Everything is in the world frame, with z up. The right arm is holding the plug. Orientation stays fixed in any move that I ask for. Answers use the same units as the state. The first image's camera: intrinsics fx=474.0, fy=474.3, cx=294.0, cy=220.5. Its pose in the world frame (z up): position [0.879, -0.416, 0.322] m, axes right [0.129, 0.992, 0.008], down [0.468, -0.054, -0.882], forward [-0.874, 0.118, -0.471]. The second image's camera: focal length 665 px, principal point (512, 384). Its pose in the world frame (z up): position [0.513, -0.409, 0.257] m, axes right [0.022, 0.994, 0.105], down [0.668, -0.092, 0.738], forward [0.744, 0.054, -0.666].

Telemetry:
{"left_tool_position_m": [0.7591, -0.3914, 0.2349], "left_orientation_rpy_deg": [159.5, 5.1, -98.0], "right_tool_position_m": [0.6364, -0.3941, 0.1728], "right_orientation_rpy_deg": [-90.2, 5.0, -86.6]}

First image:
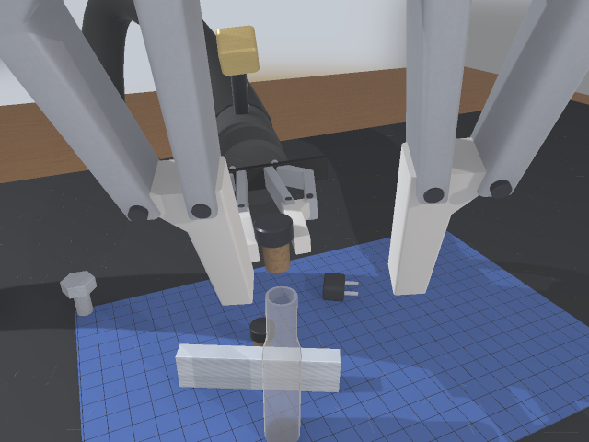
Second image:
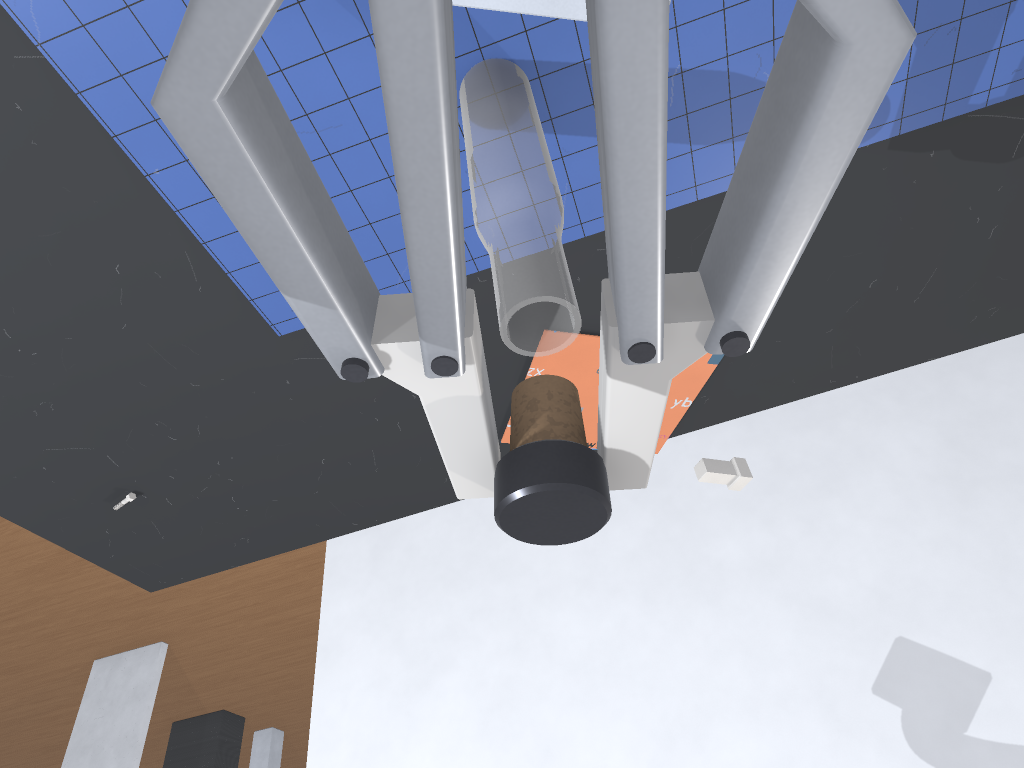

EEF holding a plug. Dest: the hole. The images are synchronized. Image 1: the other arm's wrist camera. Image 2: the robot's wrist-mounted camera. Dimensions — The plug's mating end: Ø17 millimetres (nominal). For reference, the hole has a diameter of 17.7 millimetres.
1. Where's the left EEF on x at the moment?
0.7591 m

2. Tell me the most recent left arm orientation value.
[159.5, 5.1, -98.0]

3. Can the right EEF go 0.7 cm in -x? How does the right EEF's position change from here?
[-0.0070, 0.0000, 0.0000]

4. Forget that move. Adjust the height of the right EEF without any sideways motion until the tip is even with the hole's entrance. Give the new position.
[0.6364, -0.3941, 0.1494]
